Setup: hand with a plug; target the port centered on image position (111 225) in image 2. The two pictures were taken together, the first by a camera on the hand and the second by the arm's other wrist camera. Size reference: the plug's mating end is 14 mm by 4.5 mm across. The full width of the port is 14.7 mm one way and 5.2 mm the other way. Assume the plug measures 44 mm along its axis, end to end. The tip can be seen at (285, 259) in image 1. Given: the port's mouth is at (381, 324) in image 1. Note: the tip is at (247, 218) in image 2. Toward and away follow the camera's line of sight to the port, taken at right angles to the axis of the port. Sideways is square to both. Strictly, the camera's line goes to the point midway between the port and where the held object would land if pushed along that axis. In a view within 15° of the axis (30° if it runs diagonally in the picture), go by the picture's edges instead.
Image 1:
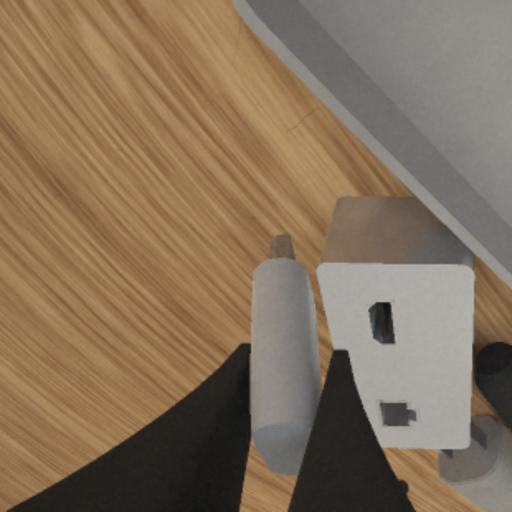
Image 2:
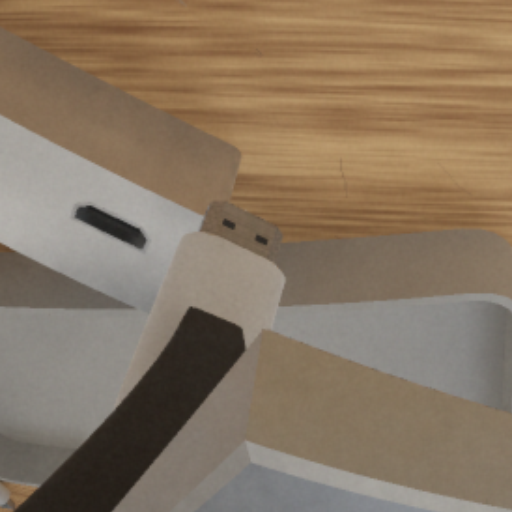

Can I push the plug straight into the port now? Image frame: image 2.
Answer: No. Tilt the plug's tail end 3° right and 13° towards the camera, pivoting on its tip. Shift the plug 23 mm left and 16 mm away from the camera. Then guide it straight in.
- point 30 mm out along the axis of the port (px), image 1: (366, 437)
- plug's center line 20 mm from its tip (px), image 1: (286, 333)
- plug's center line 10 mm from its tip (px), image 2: (231, 265)
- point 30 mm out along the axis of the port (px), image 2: (58, 348)
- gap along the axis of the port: 2 mm
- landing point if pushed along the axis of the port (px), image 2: (249, 212)
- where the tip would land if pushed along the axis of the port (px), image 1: (287, 253)
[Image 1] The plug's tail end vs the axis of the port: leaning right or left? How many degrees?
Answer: 13° right
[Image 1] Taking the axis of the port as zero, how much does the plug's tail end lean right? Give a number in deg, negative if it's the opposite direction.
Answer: 13
